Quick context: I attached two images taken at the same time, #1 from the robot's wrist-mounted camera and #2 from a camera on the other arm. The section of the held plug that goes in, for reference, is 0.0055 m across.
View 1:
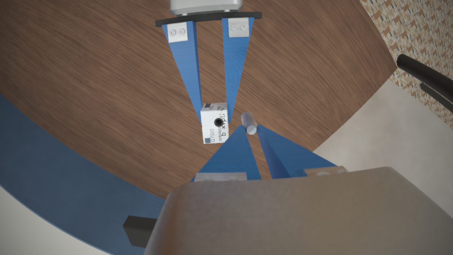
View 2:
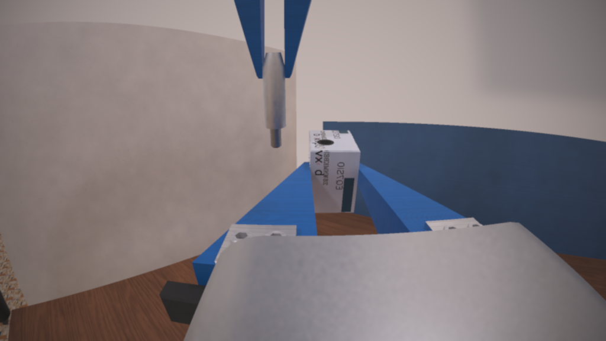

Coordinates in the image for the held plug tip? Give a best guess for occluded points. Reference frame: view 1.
[245, 114]

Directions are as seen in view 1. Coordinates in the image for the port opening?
[218, 122]

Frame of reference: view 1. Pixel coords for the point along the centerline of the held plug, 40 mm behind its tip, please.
[250, 127]

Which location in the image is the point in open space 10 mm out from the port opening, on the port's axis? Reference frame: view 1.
[218, 125]

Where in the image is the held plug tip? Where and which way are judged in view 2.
[276, 146]

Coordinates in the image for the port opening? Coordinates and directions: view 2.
[325, 142]

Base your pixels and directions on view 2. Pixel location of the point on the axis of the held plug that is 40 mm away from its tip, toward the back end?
[273, 66]

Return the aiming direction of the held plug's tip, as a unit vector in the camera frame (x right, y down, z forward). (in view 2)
[0.00, 0.89, 0.46]

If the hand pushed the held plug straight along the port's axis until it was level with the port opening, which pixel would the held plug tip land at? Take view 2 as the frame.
[276, 146]

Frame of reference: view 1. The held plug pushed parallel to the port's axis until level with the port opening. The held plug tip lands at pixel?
[245, 114]

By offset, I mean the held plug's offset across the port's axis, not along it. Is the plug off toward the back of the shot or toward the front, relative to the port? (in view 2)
Toward the front

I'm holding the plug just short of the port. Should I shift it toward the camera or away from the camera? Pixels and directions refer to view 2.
I should shift it away from the camera.
